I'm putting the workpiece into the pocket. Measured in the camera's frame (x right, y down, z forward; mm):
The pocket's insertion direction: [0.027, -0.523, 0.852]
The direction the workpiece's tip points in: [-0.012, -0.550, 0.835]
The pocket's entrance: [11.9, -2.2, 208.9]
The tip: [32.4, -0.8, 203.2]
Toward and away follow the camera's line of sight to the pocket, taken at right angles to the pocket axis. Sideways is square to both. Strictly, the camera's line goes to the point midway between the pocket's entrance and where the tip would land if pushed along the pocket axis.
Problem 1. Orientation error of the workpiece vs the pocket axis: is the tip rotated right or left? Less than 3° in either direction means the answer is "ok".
ok
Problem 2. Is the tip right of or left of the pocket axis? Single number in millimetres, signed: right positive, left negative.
21
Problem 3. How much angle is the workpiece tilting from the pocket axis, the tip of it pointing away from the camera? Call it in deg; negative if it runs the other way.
-2
